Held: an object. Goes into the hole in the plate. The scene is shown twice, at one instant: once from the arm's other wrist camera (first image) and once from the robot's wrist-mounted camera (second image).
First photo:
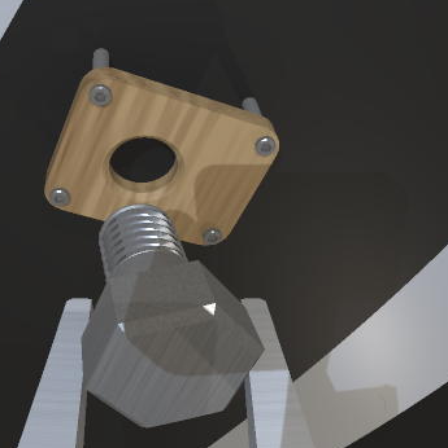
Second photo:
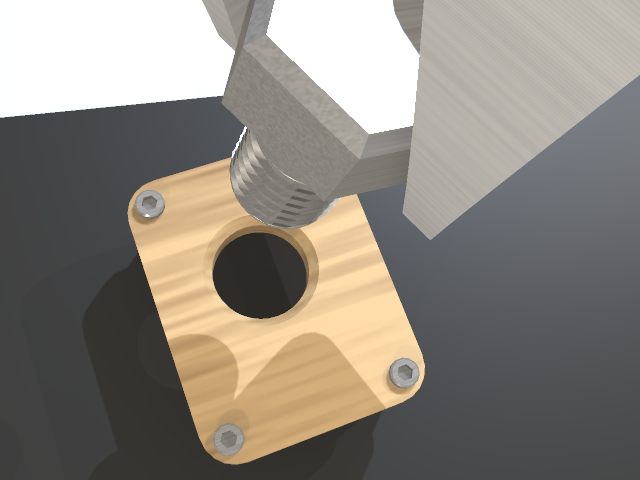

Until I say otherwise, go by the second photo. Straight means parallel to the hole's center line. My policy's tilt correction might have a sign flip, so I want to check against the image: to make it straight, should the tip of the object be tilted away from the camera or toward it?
The tip should be tilted away from the camera.
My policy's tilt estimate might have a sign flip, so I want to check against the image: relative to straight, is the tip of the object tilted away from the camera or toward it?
The tip is tilted toward the camera.
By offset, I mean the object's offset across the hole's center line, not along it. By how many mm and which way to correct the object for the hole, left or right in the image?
1 mm left
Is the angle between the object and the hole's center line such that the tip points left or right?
Left
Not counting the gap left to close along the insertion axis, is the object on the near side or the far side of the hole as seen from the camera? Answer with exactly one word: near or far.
far
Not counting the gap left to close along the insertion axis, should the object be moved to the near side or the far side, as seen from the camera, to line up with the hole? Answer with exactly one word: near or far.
near
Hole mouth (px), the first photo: [143, 169]
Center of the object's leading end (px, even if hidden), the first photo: [136, 234]
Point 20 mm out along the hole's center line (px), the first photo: [147, 211]
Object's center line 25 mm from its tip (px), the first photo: [154, 295]
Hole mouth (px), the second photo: [261, 268]
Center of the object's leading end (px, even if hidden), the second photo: [282, 178]
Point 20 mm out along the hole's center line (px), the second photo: [265, 242]
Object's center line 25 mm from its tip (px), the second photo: [324, 116]
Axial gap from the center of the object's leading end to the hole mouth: 36 mm
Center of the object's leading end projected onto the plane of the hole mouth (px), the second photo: [271, 239]
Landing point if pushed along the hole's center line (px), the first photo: [131, 153]
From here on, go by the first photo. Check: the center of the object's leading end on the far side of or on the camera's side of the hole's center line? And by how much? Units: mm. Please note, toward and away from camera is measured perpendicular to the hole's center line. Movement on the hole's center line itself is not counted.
6 mm to the camera's side
